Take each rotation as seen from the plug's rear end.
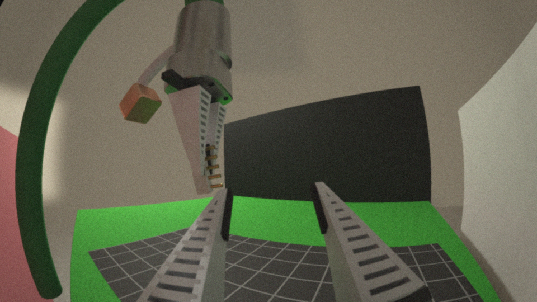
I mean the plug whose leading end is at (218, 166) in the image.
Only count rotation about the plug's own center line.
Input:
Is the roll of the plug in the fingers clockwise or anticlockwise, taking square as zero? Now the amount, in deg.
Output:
10 deg clockwise
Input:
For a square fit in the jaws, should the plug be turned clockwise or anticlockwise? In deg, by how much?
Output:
10 deg anticlockwise
